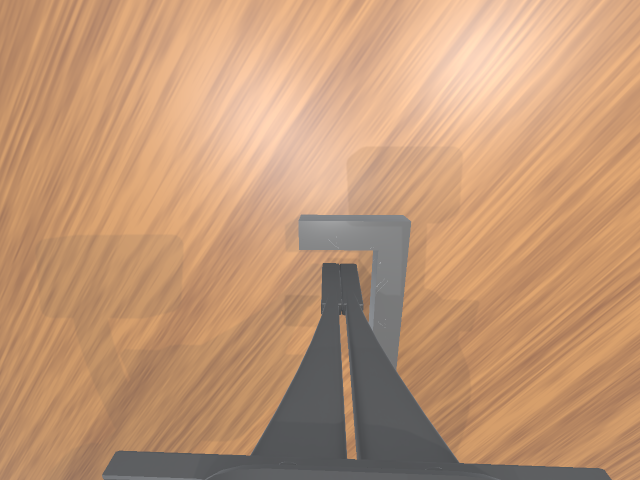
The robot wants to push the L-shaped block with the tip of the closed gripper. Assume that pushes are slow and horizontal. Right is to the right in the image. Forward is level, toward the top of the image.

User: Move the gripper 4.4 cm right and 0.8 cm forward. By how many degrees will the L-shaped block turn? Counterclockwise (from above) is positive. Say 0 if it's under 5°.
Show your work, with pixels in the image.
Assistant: The push goes from (339, 268) to (413, 256).
In the image, it goes mostly right.
The center of mass is at (373, 291).
The push's line passes above the center of mass.
Pushing right, above the center of mass, turns it clockwise.
Answer: -22
